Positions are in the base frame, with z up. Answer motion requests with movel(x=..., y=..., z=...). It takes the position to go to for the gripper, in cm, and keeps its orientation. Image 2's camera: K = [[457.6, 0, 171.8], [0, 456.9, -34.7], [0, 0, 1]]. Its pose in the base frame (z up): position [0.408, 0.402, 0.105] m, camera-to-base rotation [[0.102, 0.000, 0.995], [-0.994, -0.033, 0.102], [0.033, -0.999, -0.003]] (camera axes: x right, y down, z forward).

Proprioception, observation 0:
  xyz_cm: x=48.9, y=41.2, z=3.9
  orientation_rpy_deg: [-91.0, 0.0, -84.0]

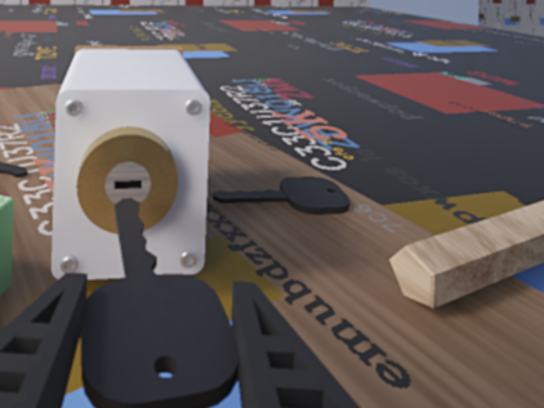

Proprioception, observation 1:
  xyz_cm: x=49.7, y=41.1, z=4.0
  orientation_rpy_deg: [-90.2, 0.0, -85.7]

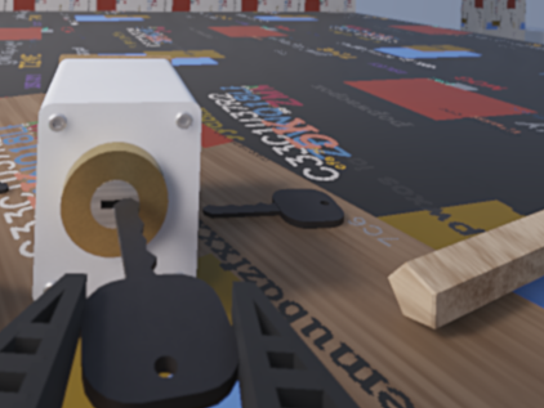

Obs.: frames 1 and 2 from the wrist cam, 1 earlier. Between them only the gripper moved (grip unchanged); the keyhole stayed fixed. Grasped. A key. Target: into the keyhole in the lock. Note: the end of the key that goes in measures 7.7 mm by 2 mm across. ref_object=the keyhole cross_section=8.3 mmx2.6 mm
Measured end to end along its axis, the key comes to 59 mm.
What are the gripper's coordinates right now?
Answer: x=49.7, y=41.1, z=4.0
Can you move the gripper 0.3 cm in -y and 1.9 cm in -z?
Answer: movel(x=49.7, y=40.8, z=2.1)
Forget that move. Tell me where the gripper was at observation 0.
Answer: x=48.9, y=41.2, z=3.9
